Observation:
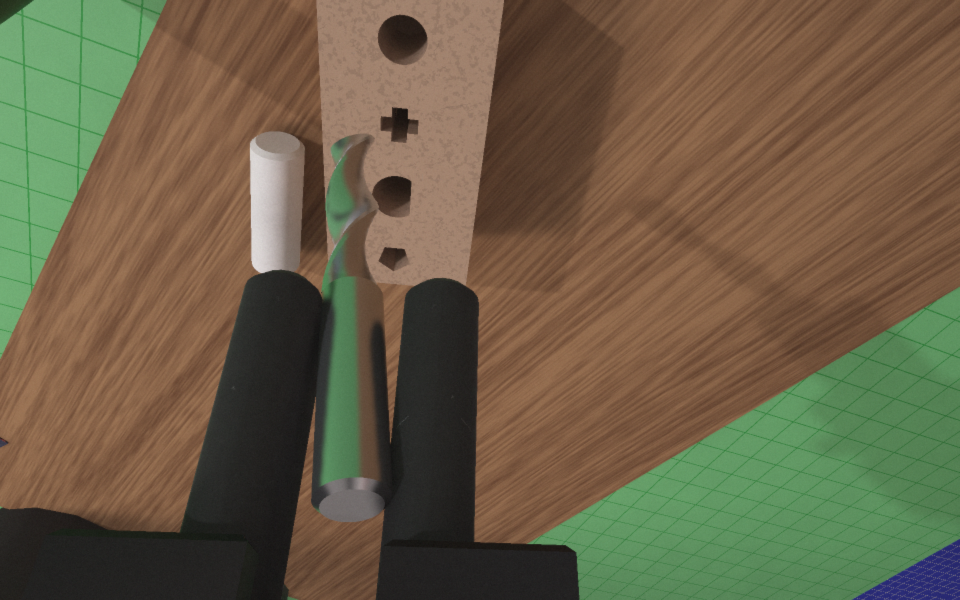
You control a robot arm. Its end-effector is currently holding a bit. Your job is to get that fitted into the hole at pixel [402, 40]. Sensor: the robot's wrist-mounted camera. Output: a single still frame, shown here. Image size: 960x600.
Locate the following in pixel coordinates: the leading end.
[352, 144]

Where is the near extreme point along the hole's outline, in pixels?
[409, 16]

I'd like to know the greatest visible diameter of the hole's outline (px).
52 px

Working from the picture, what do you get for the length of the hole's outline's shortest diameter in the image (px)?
48 px

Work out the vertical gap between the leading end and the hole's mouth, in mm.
36 mm

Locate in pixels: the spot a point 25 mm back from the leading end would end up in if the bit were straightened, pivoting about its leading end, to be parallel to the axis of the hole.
[332, 212]

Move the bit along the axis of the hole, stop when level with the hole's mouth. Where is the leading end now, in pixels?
[373, 73]

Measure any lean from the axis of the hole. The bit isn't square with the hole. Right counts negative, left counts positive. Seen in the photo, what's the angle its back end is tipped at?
-8.3°

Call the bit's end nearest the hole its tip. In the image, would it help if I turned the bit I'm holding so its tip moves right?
Yes

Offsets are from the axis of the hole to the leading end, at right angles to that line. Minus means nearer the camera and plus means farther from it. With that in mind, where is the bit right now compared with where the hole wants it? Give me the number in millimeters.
+10 mm
